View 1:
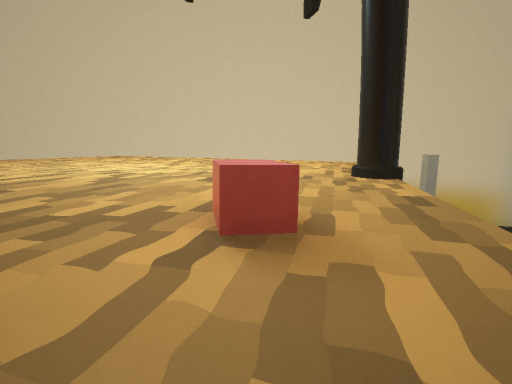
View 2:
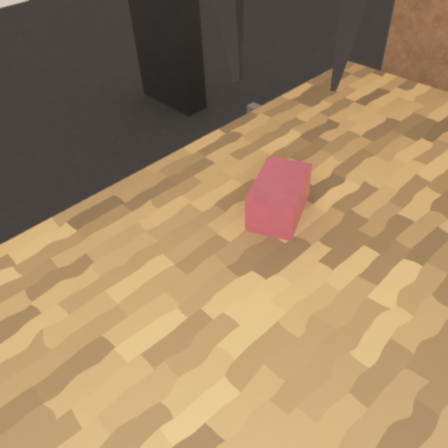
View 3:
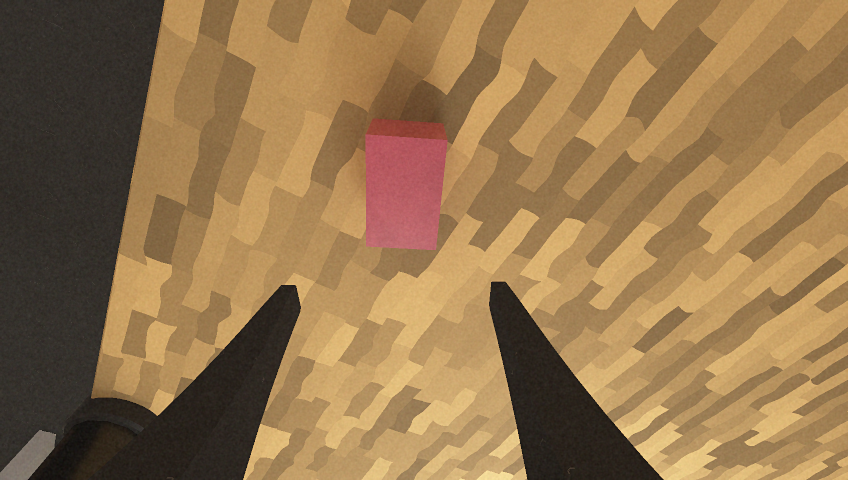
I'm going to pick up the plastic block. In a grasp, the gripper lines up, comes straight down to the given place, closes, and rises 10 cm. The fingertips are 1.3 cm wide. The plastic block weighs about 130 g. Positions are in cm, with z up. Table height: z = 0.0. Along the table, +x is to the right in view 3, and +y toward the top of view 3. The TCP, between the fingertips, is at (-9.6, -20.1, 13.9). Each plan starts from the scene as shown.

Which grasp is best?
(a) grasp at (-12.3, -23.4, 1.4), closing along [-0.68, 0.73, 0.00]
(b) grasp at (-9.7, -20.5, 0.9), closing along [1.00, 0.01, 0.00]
(b)

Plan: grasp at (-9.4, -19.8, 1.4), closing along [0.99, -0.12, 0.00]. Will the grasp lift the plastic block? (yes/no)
yes

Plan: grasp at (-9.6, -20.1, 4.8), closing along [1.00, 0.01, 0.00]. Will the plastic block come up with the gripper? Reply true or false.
false

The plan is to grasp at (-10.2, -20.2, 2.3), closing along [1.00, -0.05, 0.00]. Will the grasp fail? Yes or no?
No

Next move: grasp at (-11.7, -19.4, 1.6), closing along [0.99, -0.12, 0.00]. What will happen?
A finger hits the plastic block on the way in.

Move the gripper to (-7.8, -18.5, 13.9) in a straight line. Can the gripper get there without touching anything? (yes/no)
yes
